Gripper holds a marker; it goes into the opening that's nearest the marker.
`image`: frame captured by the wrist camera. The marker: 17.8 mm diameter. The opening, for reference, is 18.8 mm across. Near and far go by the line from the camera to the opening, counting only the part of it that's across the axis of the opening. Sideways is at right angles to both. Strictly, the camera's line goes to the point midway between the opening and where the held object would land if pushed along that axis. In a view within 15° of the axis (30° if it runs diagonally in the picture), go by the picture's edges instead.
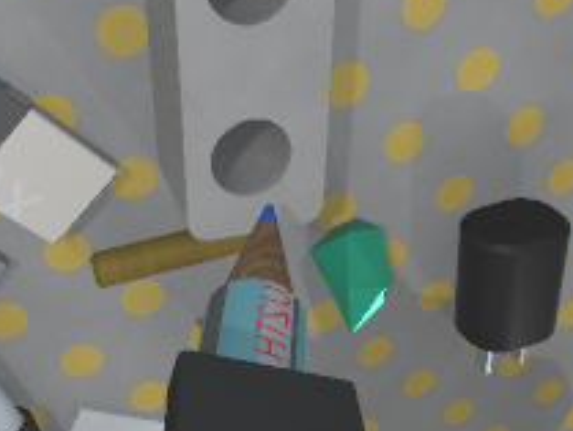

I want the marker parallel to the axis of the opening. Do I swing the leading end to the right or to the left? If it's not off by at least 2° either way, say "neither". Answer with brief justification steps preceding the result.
Leading end at (269, 207)
30 mm back along its center line: (257, 303)
If it were straight, that would be at (324, 288)
The difference has a component of 63.7 px to the left
At about 5.56 px/mm, that's 63.7 / 5.56 = 11.5 mm
Its rear end leans asin(11.5 / 30) = 23° that way, so its leading end points to the right
So: Left

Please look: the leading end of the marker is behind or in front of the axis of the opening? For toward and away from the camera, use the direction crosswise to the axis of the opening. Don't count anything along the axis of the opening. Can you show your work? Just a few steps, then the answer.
Leading end at (269, 207), opening at (251, 158)
Gap along the axis ≈ 11.3 mm
Pushed straight in, it lands at (253, 183)
Its miss has a component of 21.0 px away from the viewer
Scale that way ≈ 3.77 px/mm
Offset = 21.0 / 3.77 = 5.6 mm
So: Behind

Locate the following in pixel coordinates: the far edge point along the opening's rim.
(271, 187)

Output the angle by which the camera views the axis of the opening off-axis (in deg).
32°

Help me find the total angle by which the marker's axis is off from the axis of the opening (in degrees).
24°

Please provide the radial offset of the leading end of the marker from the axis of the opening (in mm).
6.2 mm
